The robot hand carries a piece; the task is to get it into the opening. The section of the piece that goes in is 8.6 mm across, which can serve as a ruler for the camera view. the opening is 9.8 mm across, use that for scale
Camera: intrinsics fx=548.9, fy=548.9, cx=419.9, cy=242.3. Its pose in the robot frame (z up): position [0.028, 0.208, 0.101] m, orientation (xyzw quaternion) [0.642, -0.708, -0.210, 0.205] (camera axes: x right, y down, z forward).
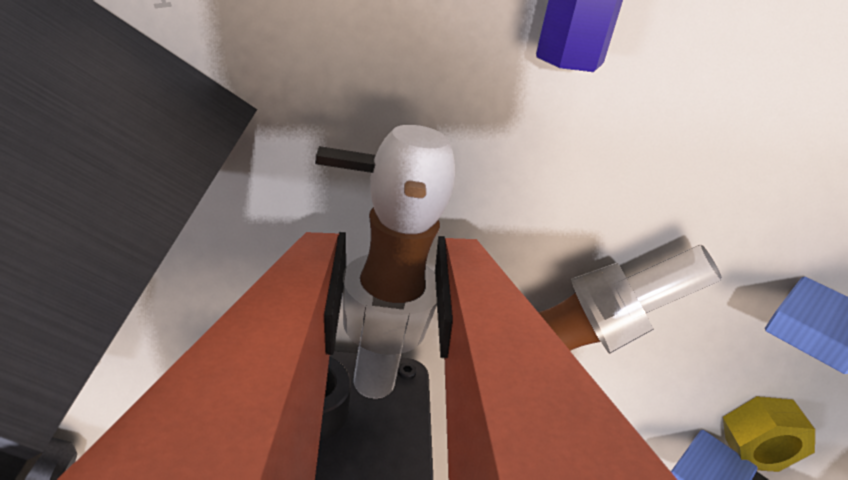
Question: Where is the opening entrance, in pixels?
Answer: [311, 381]
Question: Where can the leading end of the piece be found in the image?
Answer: [373, 383]
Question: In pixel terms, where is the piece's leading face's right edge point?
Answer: [393, 384]
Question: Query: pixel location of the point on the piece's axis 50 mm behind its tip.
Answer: [414, 168]
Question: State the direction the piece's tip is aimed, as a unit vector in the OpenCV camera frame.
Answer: [-0.18, 0.83, 0.53]
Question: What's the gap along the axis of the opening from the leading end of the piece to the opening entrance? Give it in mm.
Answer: 0.6 mm
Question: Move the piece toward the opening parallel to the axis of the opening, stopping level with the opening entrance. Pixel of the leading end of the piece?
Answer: [373, 385]
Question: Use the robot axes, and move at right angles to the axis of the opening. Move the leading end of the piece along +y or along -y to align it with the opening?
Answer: +y
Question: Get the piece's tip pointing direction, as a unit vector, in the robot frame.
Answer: [-0.96, 0.27, 0.02]
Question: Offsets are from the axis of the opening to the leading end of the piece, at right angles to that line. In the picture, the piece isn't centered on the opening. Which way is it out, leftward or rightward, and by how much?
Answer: Rightward, 12.8 mm
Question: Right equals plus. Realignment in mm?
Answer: -12.8 mm
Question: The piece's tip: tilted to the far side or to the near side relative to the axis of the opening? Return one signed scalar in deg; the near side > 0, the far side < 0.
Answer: 1
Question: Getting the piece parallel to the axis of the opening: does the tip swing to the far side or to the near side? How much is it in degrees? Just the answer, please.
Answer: Far side, 1 degree
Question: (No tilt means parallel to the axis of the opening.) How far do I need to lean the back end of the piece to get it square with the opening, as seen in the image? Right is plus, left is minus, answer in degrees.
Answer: -2°
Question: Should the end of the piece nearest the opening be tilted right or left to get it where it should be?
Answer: right
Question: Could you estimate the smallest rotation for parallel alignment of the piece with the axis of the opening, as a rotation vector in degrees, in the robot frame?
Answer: [0, -1, 2]
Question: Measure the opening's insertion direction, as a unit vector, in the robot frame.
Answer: [-0.97, 0.24, 0.00]
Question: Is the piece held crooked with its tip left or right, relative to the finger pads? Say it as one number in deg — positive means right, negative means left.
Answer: -7
